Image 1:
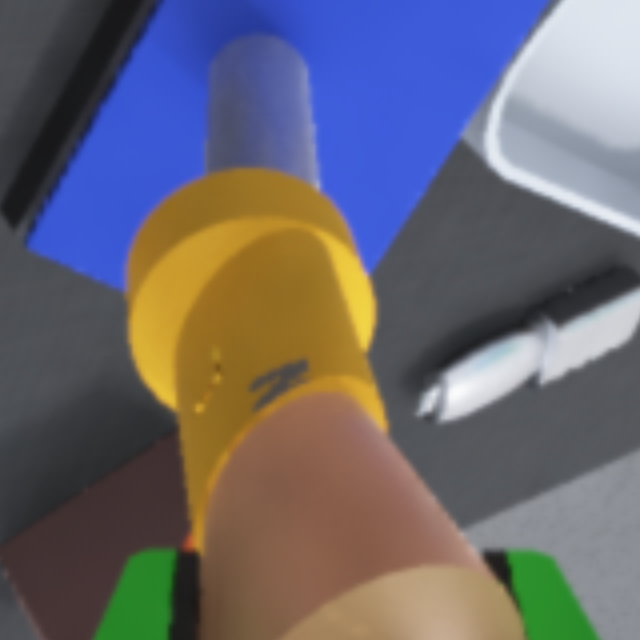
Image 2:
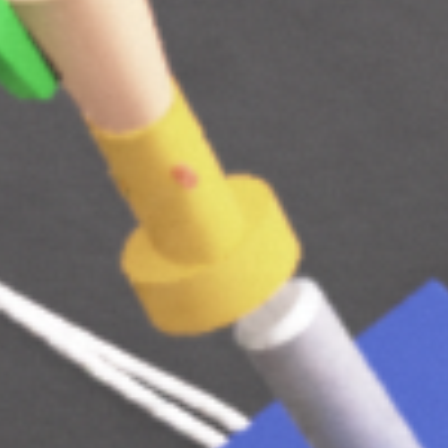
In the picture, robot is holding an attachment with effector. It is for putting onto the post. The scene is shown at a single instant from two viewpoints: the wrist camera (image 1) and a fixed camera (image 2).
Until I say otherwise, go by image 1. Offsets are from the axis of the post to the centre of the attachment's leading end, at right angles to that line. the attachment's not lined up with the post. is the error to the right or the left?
to the left

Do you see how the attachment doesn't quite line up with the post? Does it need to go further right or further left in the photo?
It needs to go further right.

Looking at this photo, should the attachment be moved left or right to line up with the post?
It should be moved right.

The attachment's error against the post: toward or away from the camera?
Toward

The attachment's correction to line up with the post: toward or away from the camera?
Away

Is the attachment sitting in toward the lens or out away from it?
in

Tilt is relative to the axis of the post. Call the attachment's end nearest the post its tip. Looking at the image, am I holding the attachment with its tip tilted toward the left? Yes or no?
Yes

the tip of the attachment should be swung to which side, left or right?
right
